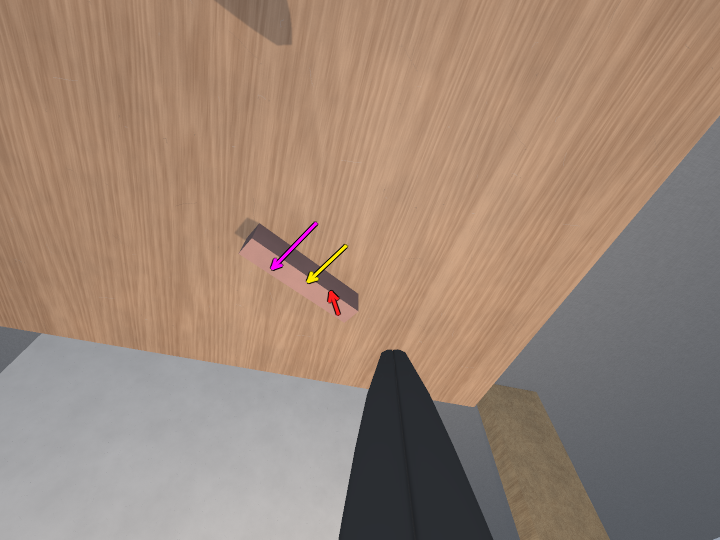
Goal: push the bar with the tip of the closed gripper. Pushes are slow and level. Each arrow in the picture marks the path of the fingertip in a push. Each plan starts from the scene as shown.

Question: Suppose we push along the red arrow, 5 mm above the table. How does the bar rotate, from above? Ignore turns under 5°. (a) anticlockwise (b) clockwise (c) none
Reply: a

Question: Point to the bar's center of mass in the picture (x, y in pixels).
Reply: (304, 275)

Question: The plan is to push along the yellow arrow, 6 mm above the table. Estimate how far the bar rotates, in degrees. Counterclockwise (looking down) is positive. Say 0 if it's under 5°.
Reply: -23
